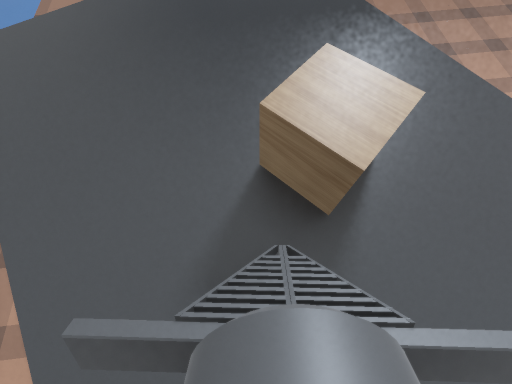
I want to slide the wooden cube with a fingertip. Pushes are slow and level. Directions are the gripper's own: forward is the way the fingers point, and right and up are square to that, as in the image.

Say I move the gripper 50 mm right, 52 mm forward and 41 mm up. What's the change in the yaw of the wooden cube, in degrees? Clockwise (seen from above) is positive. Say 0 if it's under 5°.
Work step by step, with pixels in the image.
The push goes from (281, 248) to (366, 136).
In the image, it goes mostly up.
The center of mass is at (327, 134). Projected to the push's height, it's at (334, 119).
The push's line passes right of the center of mass.
Pushing up, right of the center of mass, turns it counterclockwise.
Answer: -32

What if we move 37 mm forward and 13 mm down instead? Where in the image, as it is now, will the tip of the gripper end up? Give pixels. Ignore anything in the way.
(276, 225)

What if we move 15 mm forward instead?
(280, 229)
